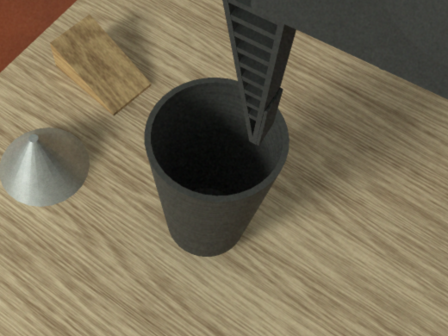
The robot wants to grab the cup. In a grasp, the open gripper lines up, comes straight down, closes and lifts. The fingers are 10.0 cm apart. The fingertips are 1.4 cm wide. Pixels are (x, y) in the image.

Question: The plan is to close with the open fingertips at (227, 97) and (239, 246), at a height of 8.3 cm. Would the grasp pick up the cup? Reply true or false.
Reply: true
